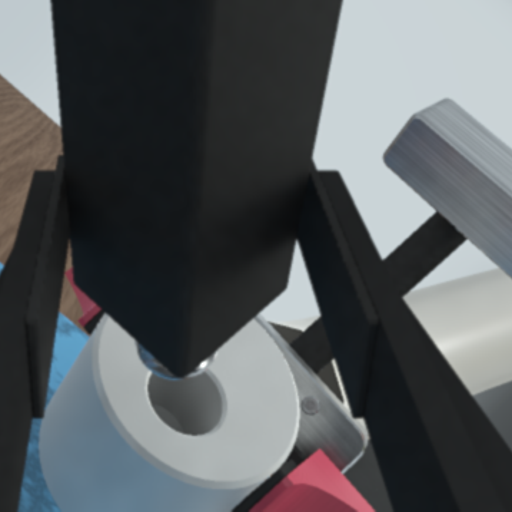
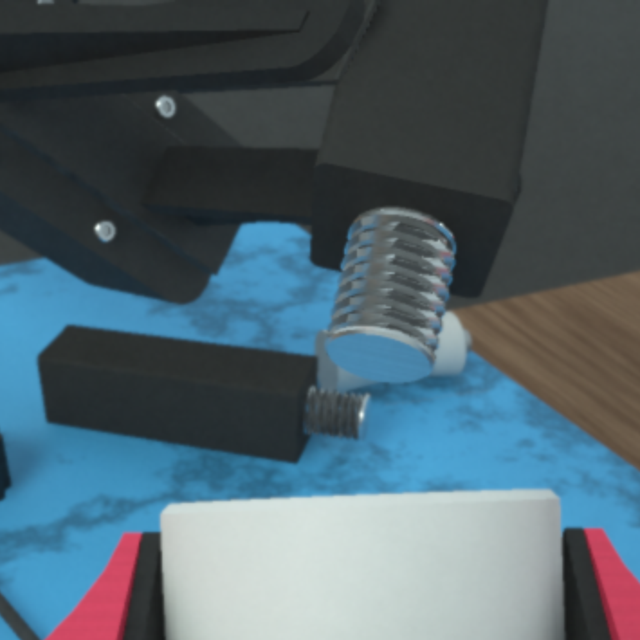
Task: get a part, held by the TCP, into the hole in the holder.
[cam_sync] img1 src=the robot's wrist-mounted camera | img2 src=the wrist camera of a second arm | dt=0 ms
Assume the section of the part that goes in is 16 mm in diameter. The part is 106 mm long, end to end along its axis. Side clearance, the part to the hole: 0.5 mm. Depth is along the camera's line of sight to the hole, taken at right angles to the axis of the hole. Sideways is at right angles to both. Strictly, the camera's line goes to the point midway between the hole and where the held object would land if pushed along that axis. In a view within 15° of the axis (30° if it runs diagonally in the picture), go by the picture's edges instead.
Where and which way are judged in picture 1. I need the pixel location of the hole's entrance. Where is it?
[186, 395]
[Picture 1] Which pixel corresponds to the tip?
[176, 344]
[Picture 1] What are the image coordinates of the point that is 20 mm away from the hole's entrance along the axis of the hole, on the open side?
[229, 344]
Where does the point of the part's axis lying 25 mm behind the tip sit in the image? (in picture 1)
[181, 261]
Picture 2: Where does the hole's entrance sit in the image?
[343, 498]
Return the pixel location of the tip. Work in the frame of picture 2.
[378, 359]
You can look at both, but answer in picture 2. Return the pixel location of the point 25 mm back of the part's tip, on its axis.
[410, 203]
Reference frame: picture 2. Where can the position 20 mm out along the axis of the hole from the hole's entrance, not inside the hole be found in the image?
[337, 343]
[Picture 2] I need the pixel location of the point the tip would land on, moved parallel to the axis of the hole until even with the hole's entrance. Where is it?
[383, 497]
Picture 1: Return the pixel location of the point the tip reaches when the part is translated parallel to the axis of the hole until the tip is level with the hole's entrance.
[139, 393]
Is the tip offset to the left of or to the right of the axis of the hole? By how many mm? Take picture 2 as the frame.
5.3 mm right
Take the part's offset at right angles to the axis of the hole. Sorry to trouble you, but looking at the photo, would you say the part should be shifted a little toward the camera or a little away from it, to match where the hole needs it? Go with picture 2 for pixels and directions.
toward
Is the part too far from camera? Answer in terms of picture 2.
Yes
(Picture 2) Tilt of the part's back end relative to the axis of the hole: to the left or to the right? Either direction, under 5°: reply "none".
right
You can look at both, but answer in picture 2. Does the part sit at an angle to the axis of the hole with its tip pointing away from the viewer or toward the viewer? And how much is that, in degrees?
18° toward
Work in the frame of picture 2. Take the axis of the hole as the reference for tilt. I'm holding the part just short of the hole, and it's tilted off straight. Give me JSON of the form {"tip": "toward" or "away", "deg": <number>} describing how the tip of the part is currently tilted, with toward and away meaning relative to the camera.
{"tip": "toward", "deg": 18}
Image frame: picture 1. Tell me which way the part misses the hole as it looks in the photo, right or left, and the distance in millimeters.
Left, 7.6 millimeters
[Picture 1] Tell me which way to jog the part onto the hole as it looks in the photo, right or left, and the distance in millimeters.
Right, 7.6 millimeters
